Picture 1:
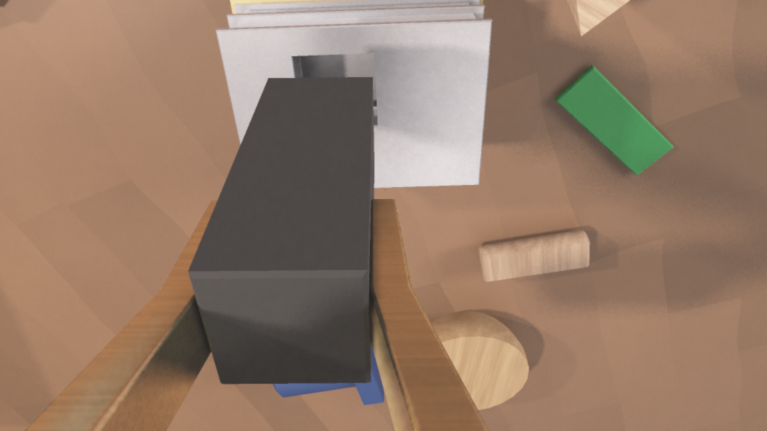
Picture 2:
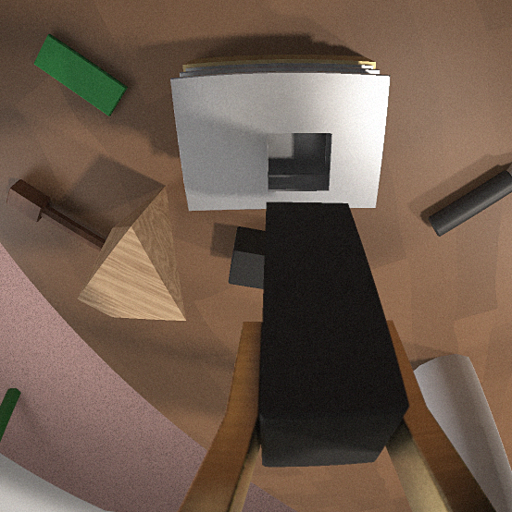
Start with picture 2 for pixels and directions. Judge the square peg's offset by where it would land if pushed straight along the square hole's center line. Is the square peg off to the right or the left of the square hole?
It's off to the left.

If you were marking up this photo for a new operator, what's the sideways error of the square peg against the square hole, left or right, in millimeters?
Left, 2 mm

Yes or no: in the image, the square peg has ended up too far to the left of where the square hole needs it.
Yes

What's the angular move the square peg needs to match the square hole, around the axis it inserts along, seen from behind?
2 degrees counterclockwise

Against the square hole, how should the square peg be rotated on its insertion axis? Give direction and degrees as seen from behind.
Anticlockwise 2°

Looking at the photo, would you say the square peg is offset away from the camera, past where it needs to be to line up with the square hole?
Yes
